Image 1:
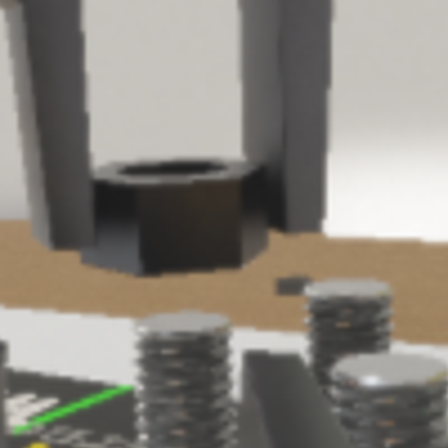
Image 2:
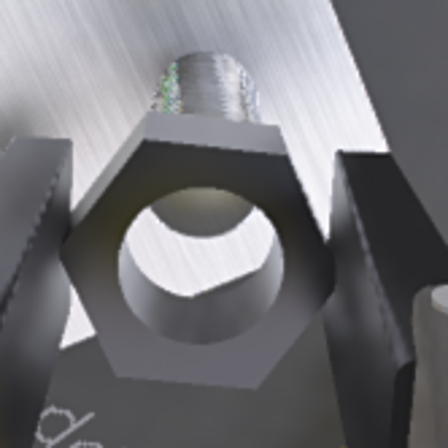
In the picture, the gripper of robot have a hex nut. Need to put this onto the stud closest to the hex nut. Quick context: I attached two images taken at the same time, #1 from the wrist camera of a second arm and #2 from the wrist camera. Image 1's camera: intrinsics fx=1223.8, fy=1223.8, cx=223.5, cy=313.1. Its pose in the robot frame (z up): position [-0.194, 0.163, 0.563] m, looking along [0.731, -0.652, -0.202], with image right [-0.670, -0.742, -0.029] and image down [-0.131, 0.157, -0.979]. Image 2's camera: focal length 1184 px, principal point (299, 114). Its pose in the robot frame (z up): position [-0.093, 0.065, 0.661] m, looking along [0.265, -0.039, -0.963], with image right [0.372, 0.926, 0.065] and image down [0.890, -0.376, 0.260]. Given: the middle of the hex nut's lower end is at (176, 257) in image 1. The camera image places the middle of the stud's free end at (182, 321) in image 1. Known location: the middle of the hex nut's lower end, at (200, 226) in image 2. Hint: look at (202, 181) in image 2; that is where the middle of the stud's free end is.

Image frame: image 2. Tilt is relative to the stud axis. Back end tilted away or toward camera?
toward
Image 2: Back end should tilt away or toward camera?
away
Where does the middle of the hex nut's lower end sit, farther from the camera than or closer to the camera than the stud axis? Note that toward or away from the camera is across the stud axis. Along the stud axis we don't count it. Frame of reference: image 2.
farther
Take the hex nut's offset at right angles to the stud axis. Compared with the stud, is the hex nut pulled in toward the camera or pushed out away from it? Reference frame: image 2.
Pushed out
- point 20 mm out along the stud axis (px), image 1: (177, 191)
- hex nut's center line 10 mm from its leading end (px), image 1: (173, 192)
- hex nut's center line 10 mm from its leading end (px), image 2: (201, 255)
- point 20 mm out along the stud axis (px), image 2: (199, 241)
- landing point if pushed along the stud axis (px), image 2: (201, 198)
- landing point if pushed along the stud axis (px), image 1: (178, 319)
